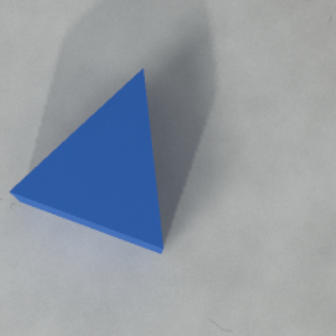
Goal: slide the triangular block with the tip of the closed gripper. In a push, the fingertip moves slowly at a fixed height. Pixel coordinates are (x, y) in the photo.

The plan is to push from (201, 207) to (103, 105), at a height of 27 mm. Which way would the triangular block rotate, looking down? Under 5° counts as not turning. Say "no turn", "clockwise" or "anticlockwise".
anticlockwise
